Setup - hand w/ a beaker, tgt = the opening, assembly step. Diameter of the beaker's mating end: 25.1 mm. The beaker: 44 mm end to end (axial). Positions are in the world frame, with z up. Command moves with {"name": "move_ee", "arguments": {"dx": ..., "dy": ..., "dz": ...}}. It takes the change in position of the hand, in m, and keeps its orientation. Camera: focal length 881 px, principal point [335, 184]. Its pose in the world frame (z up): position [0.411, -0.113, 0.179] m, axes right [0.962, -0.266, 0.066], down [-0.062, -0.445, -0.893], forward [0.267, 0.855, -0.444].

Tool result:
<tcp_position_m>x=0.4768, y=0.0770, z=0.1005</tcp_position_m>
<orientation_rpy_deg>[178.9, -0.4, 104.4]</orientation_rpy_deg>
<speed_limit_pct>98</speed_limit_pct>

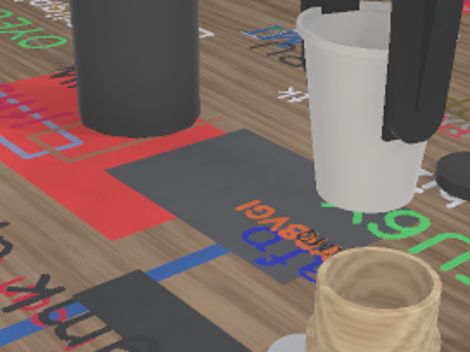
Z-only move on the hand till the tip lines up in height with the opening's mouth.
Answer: {"name": "move_ee", "arguments": {"dx": 0.0000, "dy": 0.0000, "dz": -0.0291}}
